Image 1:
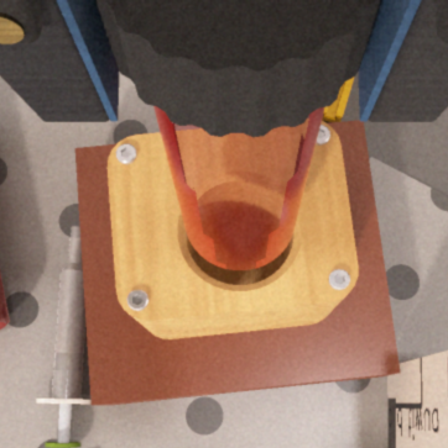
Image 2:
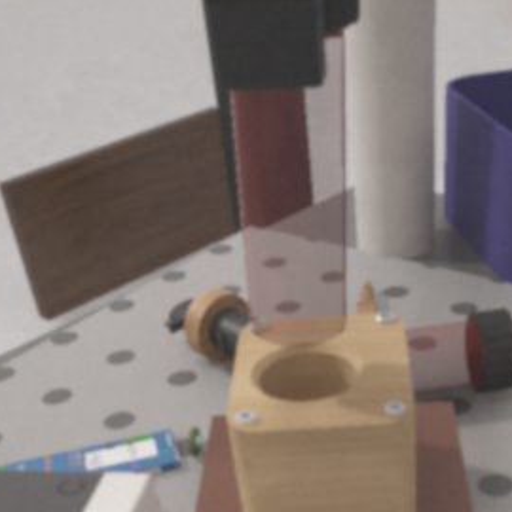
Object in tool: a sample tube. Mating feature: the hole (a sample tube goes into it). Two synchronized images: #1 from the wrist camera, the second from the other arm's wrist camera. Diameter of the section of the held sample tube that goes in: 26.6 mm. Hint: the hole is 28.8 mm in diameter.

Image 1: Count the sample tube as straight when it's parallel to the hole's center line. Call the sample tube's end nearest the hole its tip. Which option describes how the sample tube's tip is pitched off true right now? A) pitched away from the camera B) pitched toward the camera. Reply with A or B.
B
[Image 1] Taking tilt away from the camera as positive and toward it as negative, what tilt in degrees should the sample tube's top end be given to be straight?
-3°
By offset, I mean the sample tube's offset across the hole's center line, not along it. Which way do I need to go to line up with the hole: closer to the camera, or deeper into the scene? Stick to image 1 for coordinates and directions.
Deeper into the scene.
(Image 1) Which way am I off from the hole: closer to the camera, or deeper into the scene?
Closer to the camera.
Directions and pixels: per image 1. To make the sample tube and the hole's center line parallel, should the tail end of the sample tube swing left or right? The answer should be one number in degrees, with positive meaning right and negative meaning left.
0
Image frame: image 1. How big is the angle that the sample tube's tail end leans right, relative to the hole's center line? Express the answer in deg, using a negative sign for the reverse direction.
0
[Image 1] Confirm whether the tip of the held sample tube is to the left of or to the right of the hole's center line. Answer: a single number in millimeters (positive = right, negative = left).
0.0
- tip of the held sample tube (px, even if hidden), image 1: [239, 218]
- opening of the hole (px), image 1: [239, 230]
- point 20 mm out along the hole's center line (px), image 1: [239, 206]
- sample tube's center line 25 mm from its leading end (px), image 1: [239, 175]
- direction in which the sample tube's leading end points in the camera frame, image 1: [0.00, 0.22, 0.97]
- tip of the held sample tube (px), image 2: [298, 325]
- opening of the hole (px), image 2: [307, 371]
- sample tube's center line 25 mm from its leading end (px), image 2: [294, 237]
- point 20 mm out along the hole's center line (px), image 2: [300, 306]
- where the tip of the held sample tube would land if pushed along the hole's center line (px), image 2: [303, 371]
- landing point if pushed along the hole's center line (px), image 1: [239, 234]
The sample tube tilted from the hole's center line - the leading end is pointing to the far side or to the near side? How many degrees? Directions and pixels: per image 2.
0°
